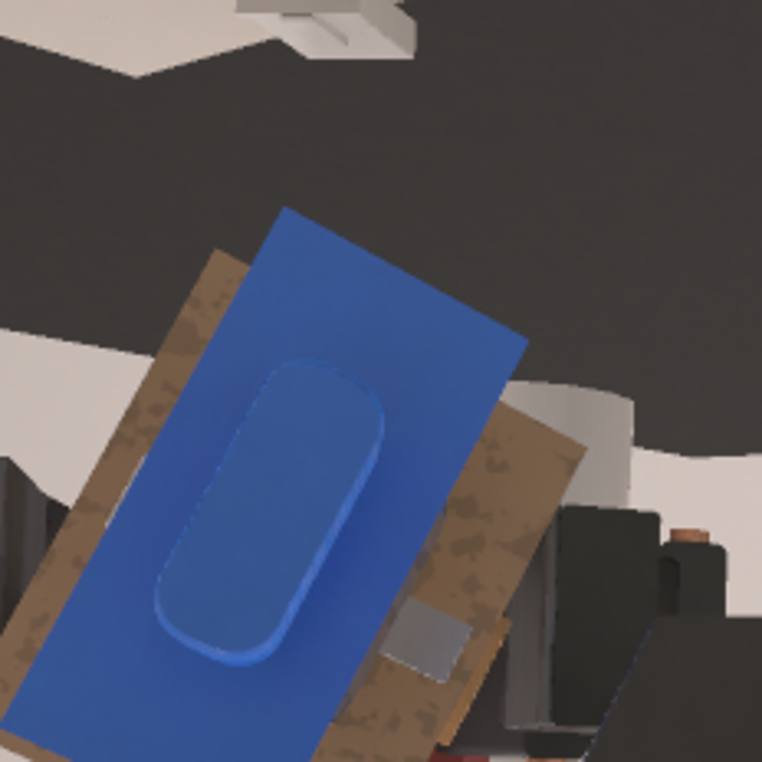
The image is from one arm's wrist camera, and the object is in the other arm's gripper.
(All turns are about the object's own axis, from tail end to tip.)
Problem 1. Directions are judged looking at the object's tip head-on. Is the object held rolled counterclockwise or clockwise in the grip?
clockwise
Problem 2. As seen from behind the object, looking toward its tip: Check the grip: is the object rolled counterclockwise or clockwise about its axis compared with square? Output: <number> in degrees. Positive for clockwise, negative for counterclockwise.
-24
